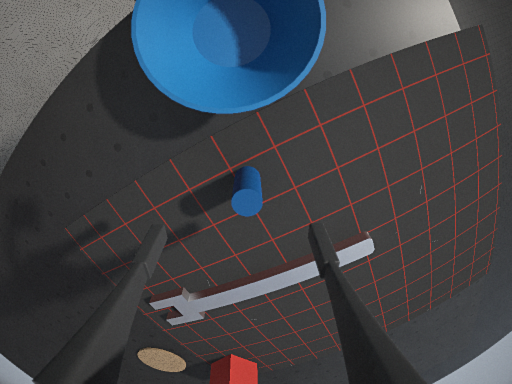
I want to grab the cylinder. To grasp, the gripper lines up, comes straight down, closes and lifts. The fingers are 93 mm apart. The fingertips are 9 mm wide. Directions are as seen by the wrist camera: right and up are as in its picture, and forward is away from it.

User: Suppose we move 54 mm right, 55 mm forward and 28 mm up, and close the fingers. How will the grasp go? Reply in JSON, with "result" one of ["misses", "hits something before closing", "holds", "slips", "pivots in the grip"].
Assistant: {"result": "hits something before closing"}

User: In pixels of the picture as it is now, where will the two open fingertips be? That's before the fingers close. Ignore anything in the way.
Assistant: (249, 189) and (354, 188)
